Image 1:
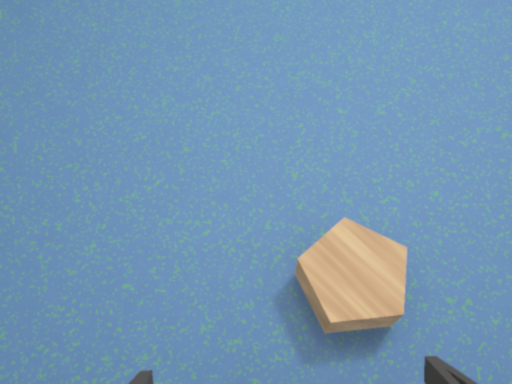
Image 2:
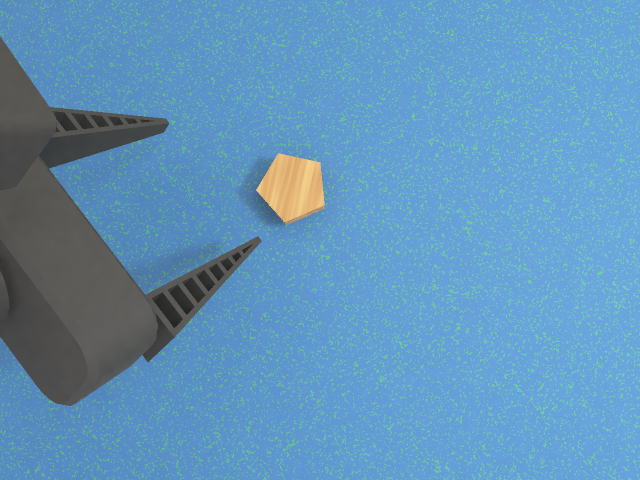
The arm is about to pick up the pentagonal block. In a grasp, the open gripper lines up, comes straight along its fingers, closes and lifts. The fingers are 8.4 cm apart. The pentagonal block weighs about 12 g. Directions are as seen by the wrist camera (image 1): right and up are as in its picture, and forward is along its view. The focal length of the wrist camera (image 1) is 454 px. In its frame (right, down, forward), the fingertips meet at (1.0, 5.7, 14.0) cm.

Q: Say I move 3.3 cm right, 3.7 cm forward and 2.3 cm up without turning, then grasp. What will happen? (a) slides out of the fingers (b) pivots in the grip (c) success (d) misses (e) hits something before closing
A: c
